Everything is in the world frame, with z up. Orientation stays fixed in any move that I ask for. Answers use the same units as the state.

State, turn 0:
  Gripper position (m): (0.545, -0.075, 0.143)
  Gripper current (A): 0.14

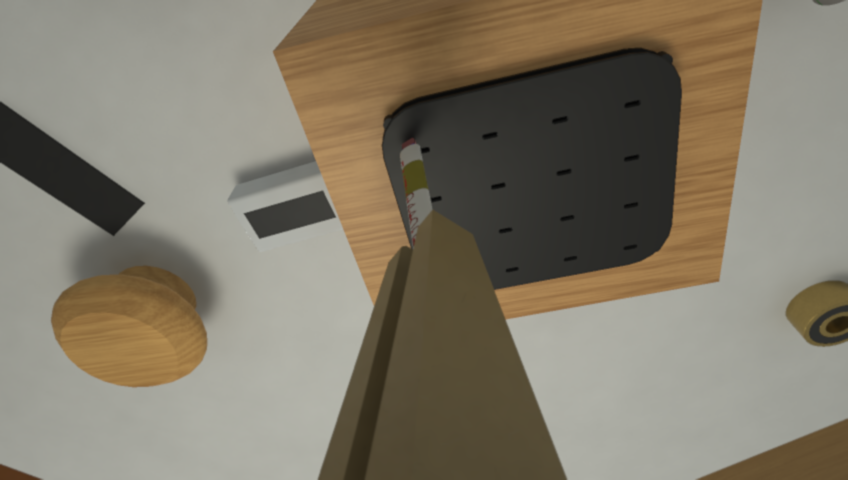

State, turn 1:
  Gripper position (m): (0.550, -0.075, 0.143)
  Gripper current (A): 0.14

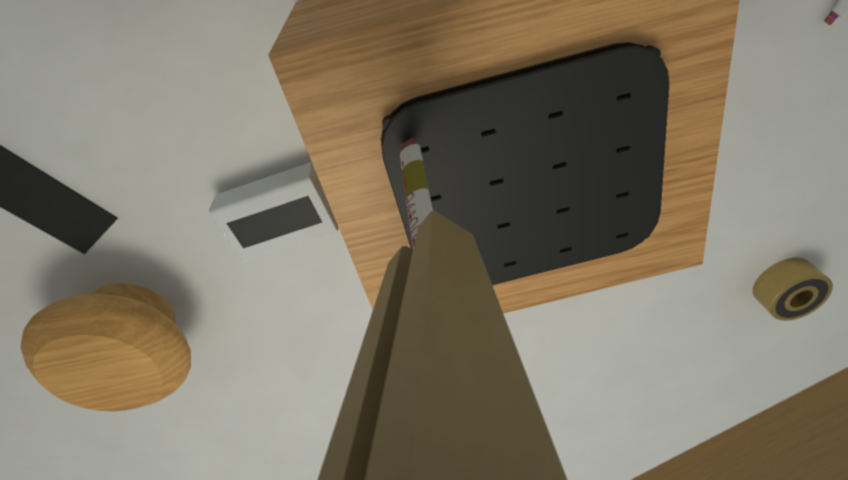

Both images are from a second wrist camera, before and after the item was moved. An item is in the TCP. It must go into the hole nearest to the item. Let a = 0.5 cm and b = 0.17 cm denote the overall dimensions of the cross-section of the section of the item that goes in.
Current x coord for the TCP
0.550
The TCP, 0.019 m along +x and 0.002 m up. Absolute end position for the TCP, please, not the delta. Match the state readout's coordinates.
(0.569, -0.075, 0.145)
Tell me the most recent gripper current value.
0.14 A
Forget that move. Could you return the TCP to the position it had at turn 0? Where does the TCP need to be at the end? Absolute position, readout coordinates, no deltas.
(0.545, -0.075, 0.143)
